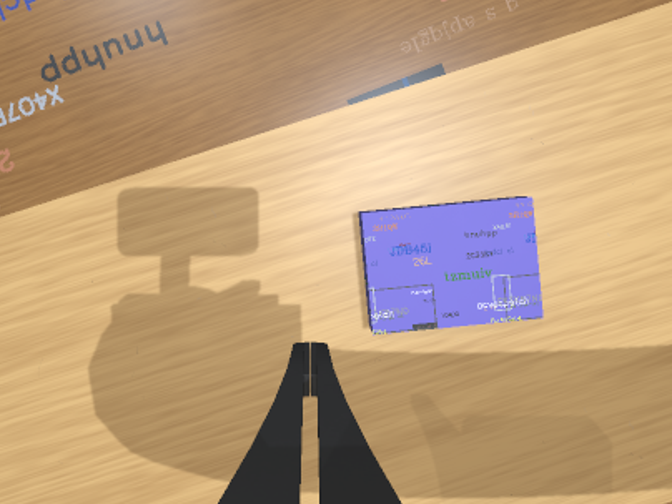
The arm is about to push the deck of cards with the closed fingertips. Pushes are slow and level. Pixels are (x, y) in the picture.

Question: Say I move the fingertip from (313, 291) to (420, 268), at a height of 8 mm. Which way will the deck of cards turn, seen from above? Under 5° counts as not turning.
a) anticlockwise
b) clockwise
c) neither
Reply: c
